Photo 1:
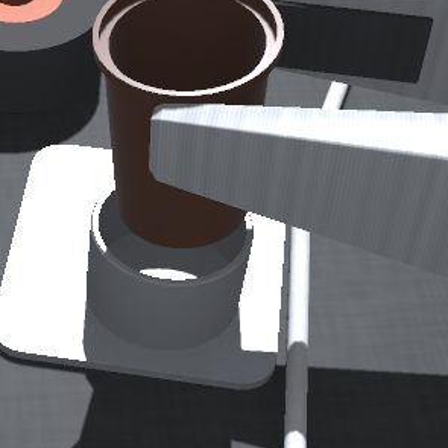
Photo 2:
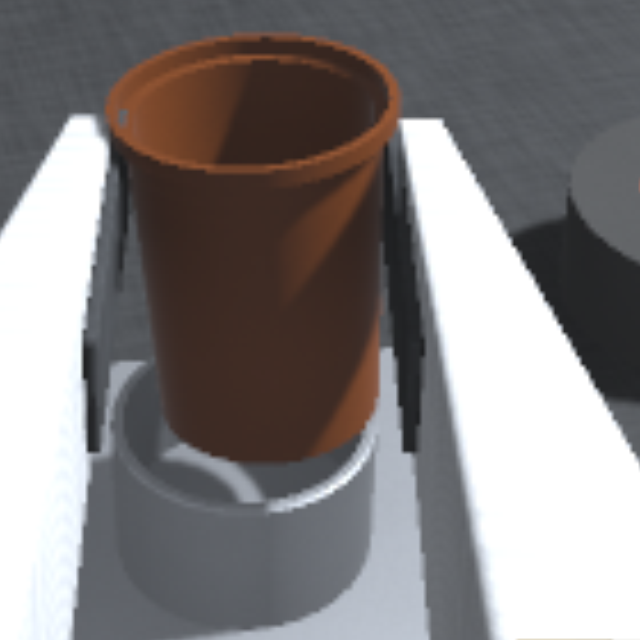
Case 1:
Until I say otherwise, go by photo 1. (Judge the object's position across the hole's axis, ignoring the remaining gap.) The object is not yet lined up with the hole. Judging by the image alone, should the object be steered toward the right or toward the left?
Toward the left
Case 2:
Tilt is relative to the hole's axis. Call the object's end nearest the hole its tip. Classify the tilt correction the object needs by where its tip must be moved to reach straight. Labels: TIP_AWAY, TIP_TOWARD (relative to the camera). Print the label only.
TIP_TOWARD
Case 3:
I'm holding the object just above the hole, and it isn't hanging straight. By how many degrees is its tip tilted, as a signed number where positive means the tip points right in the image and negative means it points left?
5°
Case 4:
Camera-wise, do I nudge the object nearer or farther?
nearer
